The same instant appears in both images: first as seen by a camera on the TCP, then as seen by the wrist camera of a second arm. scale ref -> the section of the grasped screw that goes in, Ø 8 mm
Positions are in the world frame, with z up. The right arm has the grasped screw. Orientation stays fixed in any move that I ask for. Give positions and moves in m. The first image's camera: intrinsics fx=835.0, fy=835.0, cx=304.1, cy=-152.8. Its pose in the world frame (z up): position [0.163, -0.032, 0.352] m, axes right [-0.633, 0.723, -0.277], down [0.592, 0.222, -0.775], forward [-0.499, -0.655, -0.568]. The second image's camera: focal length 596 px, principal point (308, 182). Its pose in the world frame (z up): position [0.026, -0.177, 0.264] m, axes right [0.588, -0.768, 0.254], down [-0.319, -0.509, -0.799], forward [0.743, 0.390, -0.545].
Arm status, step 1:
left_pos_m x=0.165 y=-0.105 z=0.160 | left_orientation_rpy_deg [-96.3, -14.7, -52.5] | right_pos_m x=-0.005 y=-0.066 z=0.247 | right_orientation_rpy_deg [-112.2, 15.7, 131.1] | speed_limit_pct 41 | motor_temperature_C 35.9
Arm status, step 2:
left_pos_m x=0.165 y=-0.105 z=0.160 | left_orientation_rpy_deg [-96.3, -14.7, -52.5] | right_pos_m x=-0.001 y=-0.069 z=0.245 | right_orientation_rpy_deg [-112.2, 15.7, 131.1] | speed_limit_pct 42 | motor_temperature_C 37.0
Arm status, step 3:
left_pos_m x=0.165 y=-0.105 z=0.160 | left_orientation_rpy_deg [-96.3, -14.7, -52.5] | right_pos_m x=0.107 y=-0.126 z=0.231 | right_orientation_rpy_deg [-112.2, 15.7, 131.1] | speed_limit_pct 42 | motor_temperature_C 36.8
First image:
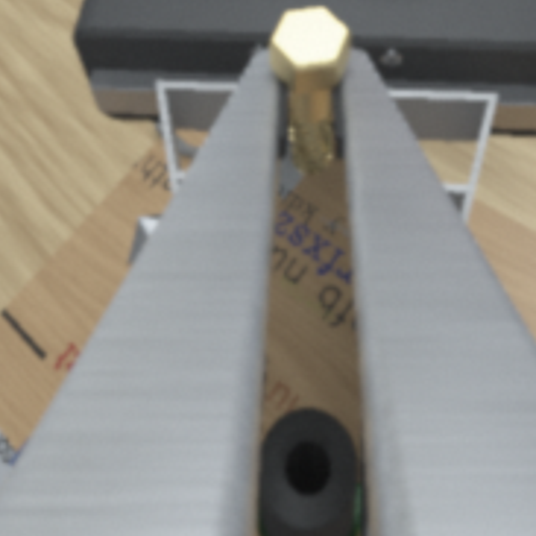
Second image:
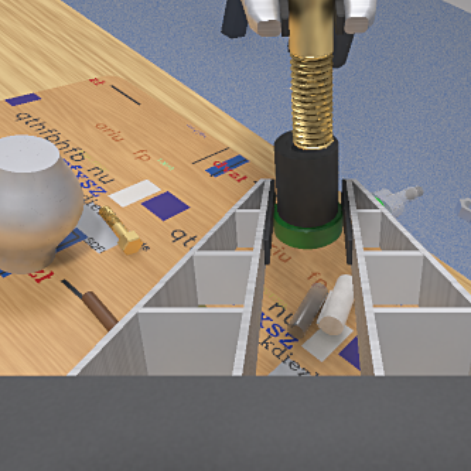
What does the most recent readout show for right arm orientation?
[-112.2, 15.7, 131.1]

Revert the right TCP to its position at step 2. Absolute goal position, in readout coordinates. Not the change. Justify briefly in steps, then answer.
Now at x=0.107 y=-0.126 z=0.231
Move by x=-0.108 y=0.057 z=0.014
x: 0.107 - 0.108 = -0.001
y: -0.126 + 0.057 = -0.069
z: 0.231 + 0.014 = 0.245
Answer: x=-0.001 y=-0.069 z=0.245

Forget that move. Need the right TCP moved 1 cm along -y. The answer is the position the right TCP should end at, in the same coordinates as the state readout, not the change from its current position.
x=0.107 y=-0.136 z=0.231
